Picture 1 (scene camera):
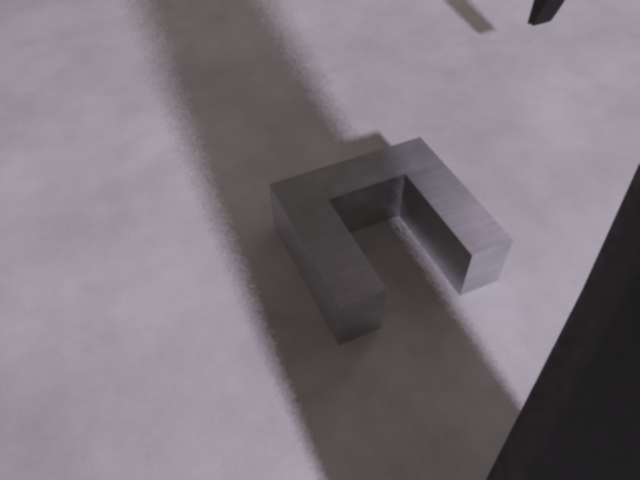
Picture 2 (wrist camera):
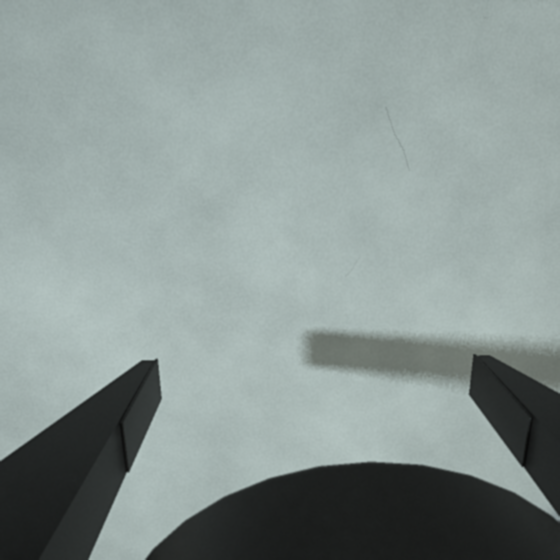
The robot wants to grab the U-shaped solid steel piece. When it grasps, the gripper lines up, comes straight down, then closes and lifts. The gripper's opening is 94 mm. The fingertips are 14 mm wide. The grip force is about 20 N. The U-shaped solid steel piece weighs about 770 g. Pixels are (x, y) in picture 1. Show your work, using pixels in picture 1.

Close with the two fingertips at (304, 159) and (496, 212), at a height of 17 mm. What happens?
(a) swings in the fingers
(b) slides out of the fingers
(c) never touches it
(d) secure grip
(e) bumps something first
Way in: clear.
The fingers overlap it by 11 mm from their tips.
They meet a corner or a slope.
That's too steep for friction to hold.
Answer: b
